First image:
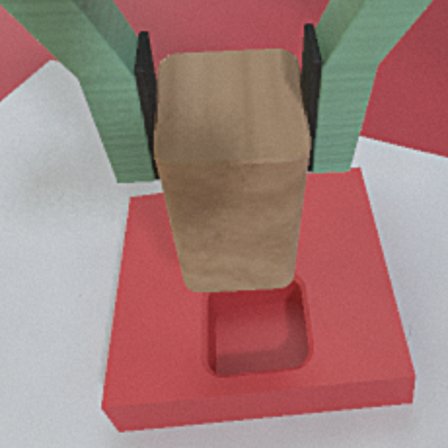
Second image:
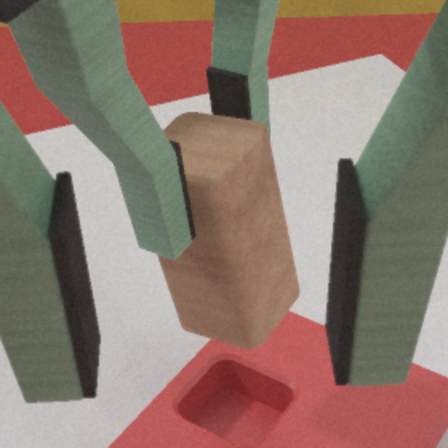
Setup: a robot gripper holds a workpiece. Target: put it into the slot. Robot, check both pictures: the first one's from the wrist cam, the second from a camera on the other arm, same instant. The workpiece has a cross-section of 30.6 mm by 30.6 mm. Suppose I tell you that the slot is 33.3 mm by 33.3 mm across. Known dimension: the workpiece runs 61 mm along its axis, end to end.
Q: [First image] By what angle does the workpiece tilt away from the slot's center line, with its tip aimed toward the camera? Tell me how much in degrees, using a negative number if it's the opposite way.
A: -11
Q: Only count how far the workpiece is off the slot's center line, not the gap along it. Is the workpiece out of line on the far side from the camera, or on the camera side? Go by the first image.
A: On the far side from the camera, 1.0 mm.
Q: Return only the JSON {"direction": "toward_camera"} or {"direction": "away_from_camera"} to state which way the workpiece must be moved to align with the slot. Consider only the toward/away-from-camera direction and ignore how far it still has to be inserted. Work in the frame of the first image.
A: {"direction": "toward_camera"}
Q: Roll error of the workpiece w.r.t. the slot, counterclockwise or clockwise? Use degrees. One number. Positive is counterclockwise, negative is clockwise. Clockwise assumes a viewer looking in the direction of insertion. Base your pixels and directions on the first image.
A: 0
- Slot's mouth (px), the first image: (255, 321)
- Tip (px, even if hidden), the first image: (237, 240)
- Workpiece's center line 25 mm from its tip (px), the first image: (234, 194)
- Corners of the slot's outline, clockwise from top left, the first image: (206, 284), (299, 273), (310, 363), (206, 374)
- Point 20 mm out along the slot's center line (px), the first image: (246, 288)
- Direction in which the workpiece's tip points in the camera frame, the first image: [0.02, 0.60, 0.80]
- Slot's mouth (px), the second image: (236, 397)
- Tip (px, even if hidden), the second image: (240, 309)
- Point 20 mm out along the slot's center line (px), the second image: (237, 357)
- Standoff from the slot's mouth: 42.8 mm
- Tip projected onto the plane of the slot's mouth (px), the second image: (238, 400)
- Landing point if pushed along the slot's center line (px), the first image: (256, 317)
